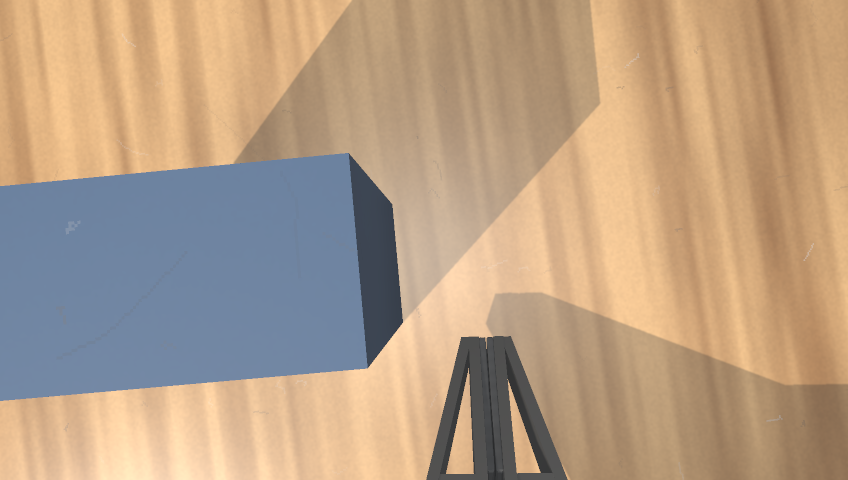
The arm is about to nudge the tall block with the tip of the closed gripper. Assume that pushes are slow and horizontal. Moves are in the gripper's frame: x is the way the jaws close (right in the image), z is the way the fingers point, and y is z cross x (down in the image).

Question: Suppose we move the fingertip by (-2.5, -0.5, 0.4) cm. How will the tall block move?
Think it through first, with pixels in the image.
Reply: The push goes from (485, 346) to (341, 313).
In the image, it goes mostly left.
The center of mass is at (252, 274). Projected to the push's height, it's at (283, 273).
The push's line passes below the center of mass.
Pushing left, below the center of mass, turns it clockwise.
Answer: It slides, and turns clockwise by about 10° (seen from above).
